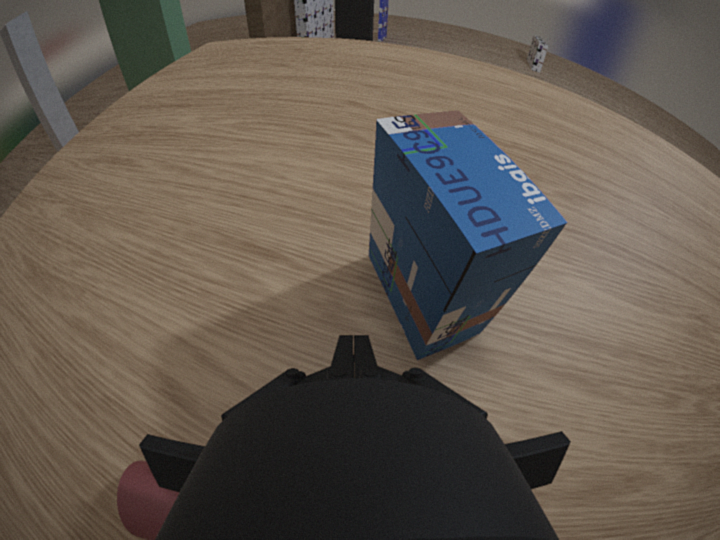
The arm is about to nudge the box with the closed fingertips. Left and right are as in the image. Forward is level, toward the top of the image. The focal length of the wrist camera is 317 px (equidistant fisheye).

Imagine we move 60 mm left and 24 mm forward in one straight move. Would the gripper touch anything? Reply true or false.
false
